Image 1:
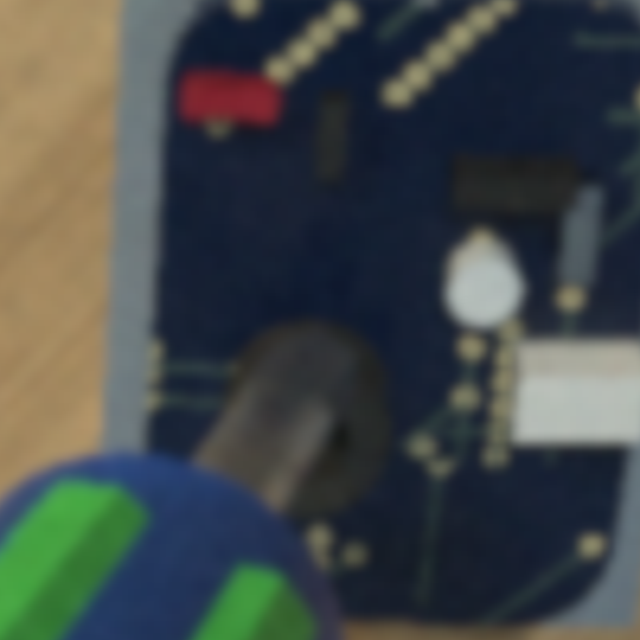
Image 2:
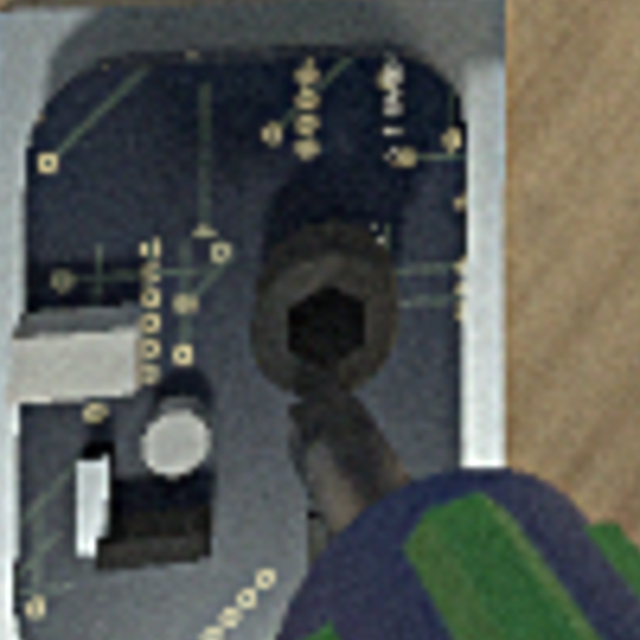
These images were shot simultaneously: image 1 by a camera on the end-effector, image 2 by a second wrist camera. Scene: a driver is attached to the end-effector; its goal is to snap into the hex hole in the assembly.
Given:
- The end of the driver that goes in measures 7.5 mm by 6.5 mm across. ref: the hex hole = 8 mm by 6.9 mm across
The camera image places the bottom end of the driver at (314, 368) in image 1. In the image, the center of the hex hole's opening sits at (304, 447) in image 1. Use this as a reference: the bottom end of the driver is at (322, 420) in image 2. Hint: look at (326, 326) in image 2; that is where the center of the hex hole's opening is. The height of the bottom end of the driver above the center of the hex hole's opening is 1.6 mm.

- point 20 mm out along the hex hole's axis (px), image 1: (294, 573)
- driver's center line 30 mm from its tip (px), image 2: (406, 574)
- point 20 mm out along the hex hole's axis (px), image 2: (323, 412)
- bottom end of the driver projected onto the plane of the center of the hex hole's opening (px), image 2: (322, 413)
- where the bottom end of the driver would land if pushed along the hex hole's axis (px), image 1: (314, 359)

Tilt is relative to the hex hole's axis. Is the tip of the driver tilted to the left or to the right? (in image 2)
The tip is tilted to the left.

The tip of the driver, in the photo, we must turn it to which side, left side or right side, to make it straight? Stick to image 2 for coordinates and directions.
right

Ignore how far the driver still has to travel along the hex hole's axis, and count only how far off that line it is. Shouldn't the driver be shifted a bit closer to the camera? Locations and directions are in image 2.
Yes

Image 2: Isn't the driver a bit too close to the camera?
No

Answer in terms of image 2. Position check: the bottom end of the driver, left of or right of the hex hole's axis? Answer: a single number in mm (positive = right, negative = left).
-0.1
